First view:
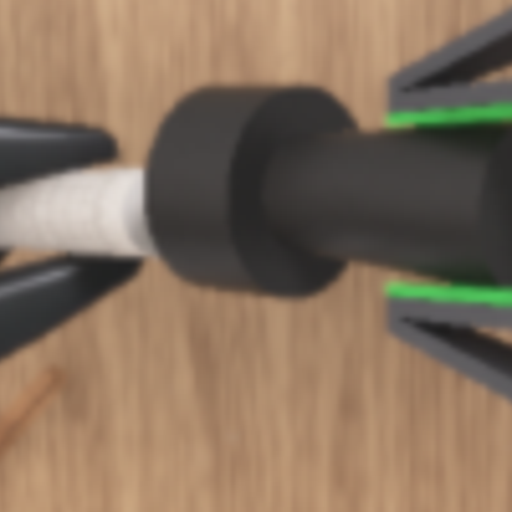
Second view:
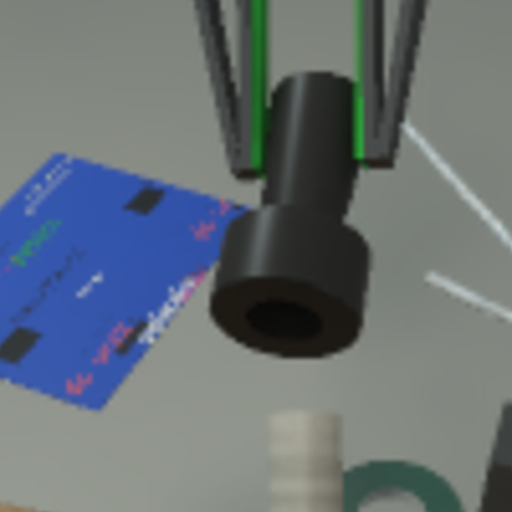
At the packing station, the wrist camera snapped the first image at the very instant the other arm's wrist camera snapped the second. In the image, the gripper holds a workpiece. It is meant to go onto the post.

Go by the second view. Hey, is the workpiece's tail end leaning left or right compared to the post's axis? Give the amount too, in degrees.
right, 9°

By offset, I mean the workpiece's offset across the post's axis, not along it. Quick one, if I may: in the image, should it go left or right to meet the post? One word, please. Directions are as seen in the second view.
right

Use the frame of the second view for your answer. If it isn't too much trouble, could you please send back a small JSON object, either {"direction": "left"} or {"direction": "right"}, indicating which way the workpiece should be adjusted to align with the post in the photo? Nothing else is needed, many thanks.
{"direction": "right"}

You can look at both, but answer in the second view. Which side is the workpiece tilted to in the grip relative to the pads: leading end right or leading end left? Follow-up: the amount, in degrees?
left, 3°

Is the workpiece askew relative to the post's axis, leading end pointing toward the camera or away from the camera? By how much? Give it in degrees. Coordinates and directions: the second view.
toward, 19°
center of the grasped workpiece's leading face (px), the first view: (214, 186)
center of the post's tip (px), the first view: (162, 212)
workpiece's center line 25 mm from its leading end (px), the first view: (456, 203)
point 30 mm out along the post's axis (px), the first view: (327, 214)
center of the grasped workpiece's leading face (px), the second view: (284, 321)
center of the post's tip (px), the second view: (304, 416)
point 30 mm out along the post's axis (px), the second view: (303, 160)
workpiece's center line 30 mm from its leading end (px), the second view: (320, 118)
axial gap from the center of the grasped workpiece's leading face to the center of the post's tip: 1.10 cm
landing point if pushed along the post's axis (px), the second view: (284, 416)
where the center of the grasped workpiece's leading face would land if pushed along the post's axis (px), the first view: (160, 187)

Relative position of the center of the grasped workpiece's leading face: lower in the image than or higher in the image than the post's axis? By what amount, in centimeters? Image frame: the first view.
higher, 0.23 cm

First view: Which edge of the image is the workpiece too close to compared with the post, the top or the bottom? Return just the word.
top

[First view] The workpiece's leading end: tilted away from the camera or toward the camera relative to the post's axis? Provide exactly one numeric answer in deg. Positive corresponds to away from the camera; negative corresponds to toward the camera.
-20
